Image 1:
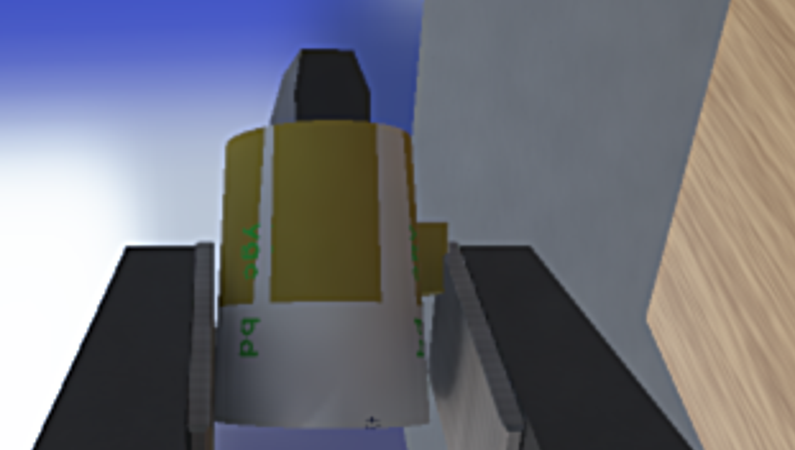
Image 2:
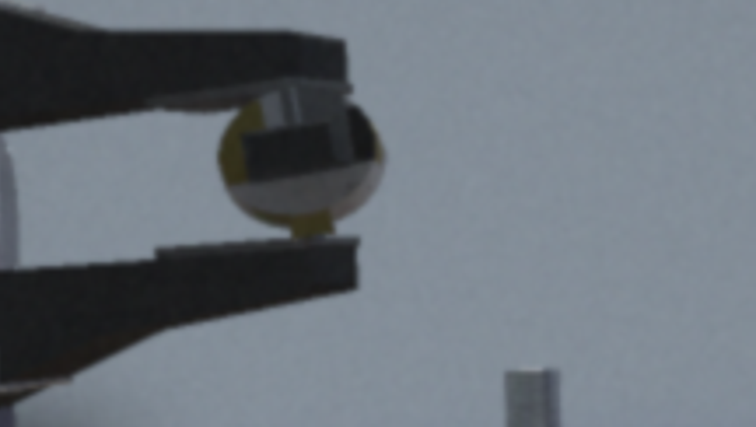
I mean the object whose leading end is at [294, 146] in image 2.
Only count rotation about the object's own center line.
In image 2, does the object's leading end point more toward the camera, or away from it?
toward

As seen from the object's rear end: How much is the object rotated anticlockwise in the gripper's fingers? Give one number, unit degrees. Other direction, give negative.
-7
